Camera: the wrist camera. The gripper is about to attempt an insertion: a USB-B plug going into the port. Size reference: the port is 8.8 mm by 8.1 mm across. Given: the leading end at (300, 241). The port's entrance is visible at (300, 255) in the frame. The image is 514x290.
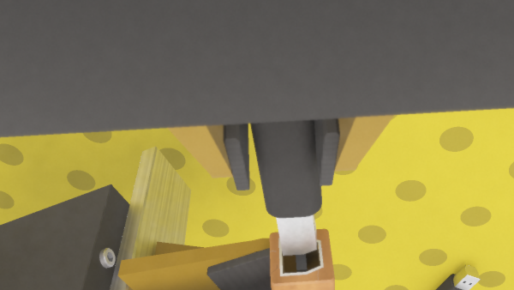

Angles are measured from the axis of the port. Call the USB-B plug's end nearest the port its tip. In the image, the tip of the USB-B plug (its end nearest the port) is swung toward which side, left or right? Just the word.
right

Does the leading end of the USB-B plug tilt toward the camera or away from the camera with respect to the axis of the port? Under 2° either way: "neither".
toward

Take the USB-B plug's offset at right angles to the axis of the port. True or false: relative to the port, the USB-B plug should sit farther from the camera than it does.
False

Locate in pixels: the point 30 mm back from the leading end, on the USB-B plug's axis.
(284, 131)

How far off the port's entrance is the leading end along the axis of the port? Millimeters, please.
1 mm

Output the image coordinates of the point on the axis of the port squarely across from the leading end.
(300, 253)

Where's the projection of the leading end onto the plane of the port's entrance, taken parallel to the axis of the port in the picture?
(300, 242)
